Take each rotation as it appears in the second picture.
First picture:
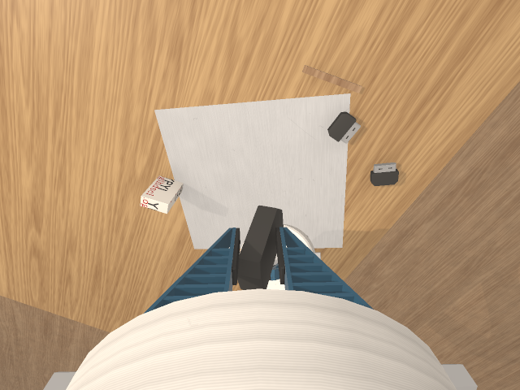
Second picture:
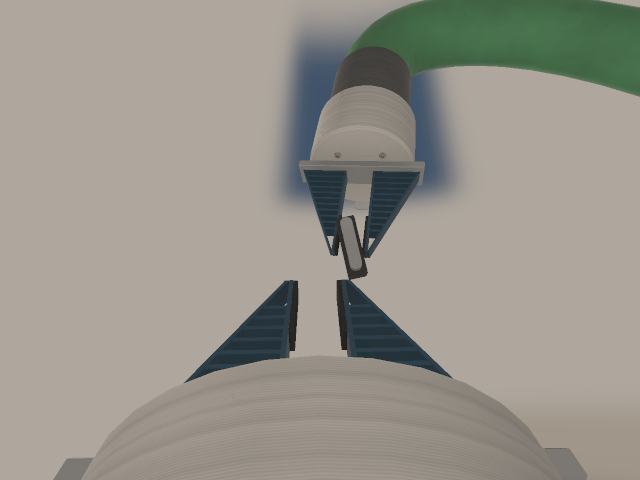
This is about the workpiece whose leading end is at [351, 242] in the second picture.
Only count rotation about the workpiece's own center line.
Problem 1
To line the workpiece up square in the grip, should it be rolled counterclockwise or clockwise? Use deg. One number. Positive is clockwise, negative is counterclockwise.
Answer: 18
